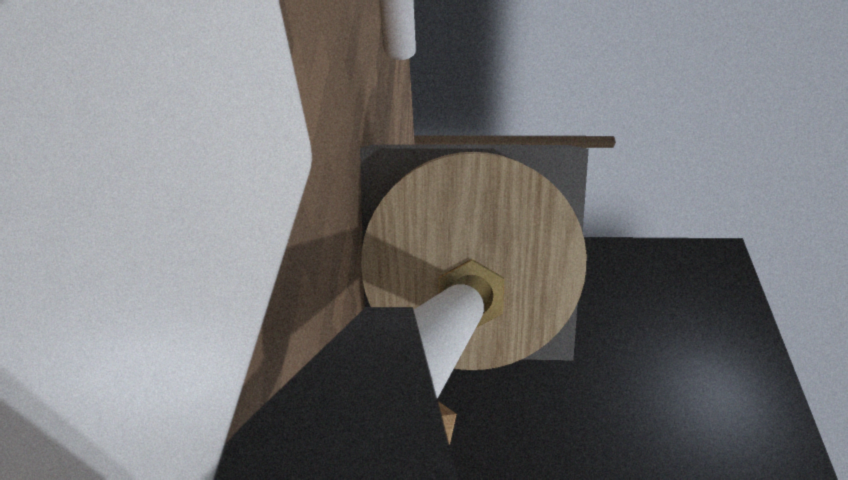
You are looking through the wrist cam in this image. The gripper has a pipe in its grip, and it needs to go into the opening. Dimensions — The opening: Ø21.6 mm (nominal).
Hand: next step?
Tilt the pipe's back end 7° right and 14° away from the camera, pivoting on its tip. Shift the pipe 5 mm right and 1 mm towards the camera. Then guide it straight in.
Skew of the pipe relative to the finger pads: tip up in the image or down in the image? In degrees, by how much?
down, 13°
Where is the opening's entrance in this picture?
[471, 296]
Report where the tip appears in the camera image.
[460, 306]
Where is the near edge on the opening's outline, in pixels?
[468, 274]
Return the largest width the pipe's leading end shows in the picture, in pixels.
46 px
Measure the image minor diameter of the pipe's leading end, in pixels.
44 px
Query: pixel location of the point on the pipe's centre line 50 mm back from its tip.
[444, 324]
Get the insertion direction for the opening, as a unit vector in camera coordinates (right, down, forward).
[0.04, -0.22, 0.97]
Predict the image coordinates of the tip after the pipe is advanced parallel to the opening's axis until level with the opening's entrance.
[460, 299]
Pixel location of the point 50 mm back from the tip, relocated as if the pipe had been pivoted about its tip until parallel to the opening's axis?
[464, 355]
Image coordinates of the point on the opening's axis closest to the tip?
[472, 303]
